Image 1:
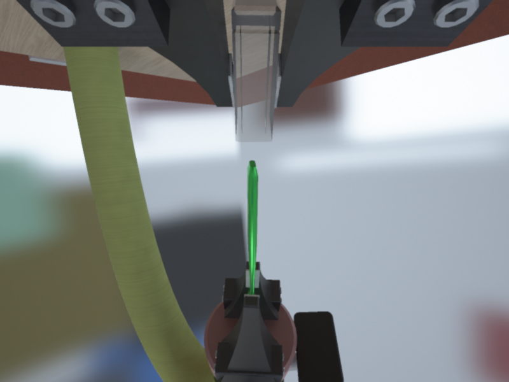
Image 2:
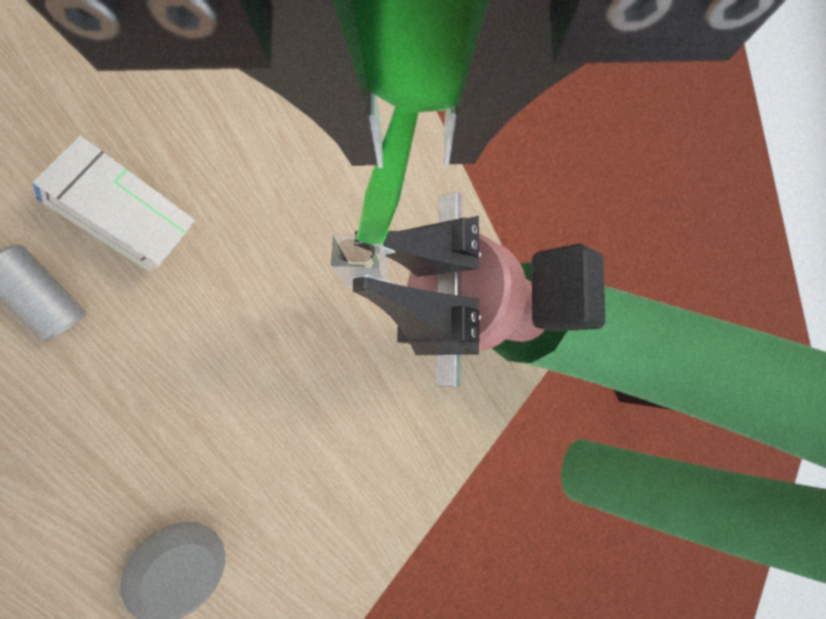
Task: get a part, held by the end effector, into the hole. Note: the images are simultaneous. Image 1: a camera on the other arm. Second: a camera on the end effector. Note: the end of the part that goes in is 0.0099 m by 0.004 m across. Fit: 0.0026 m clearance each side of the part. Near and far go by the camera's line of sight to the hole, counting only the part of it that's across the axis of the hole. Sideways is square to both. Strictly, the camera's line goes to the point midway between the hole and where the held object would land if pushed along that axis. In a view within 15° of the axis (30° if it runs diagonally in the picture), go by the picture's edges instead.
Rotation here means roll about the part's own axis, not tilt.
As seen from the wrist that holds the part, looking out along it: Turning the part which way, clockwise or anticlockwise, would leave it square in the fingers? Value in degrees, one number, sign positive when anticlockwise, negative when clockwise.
7.9
